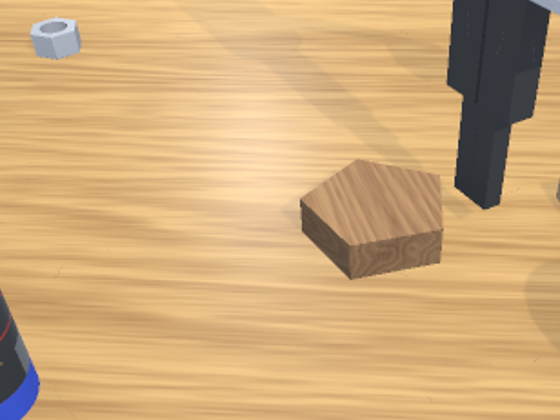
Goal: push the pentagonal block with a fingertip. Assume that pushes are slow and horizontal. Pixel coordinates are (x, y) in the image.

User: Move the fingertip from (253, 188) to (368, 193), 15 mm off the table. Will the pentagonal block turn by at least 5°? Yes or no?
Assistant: Yes
